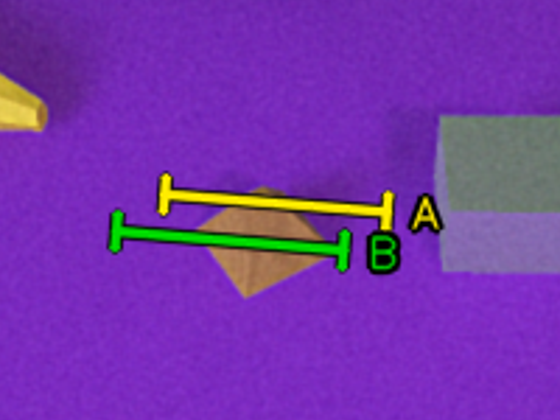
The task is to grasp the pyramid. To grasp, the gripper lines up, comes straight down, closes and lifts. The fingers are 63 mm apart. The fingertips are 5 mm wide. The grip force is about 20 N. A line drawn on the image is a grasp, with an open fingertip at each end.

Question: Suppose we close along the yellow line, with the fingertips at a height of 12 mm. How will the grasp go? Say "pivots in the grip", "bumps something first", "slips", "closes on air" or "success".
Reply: slips
